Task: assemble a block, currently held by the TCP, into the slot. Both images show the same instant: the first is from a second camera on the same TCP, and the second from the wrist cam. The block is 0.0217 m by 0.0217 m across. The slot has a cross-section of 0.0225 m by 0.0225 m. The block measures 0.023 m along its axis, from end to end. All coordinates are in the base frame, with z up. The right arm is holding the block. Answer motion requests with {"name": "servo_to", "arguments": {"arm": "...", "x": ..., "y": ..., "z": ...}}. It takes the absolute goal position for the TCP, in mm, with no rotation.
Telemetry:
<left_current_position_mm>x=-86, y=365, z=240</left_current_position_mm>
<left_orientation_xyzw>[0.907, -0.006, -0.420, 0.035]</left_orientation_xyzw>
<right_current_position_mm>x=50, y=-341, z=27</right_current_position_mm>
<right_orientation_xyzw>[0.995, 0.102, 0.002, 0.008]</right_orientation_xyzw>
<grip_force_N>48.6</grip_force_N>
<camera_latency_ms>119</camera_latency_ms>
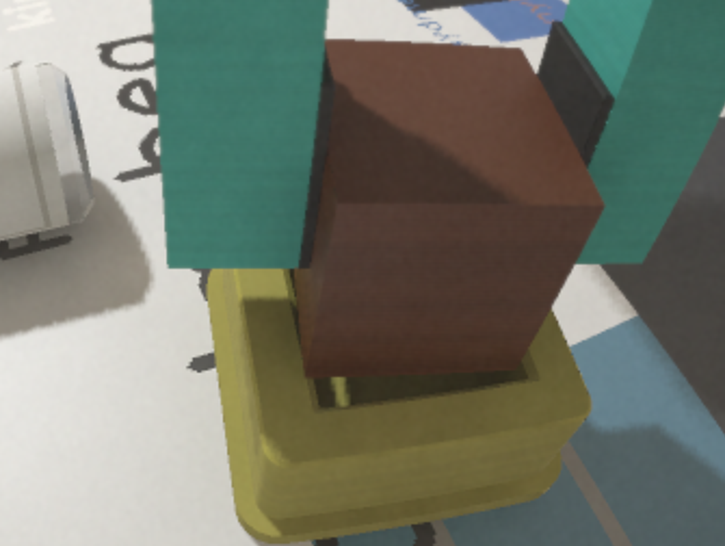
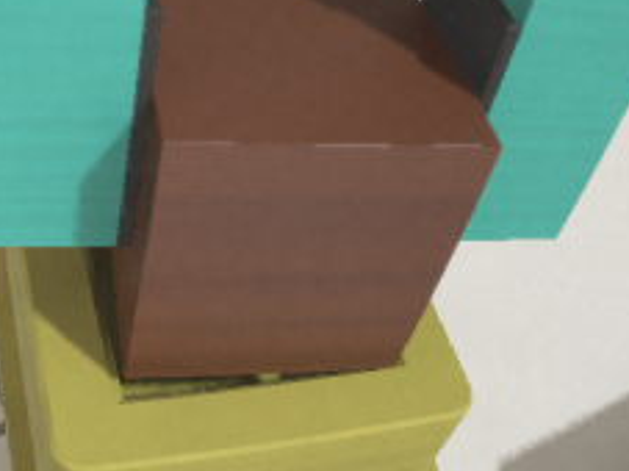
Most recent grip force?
48.6 N
